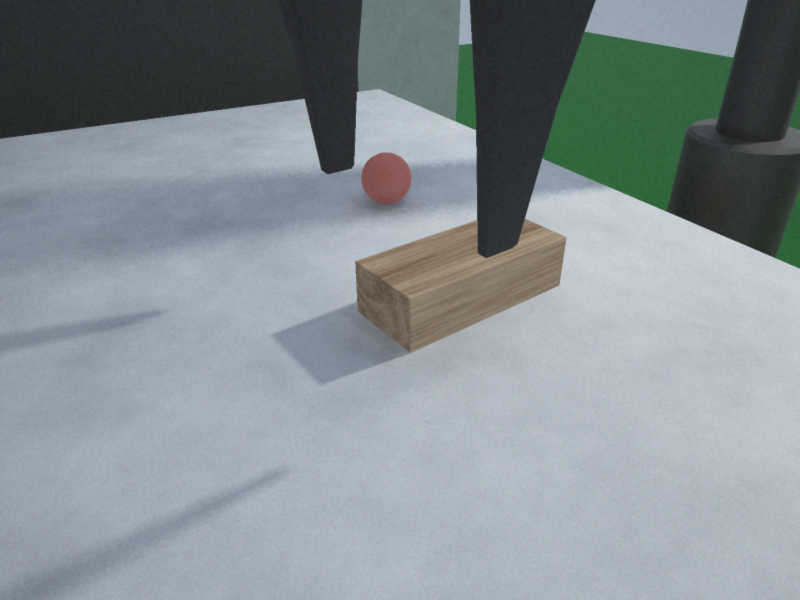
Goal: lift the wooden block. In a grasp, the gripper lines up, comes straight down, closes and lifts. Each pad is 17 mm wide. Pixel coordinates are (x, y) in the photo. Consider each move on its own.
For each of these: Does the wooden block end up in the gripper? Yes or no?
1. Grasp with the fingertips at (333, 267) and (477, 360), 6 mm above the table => Yes
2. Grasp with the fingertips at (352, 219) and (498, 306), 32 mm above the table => No
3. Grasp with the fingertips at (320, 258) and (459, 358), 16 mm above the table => Yes
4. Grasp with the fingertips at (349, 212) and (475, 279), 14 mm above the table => No
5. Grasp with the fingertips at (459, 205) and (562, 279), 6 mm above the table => No
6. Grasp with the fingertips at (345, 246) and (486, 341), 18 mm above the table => Yes
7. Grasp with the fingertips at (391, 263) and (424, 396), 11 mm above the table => No
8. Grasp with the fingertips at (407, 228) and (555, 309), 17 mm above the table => Yes
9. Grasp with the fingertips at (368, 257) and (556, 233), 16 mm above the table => No
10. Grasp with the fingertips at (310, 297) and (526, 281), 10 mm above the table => No
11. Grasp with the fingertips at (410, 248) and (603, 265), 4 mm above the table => No
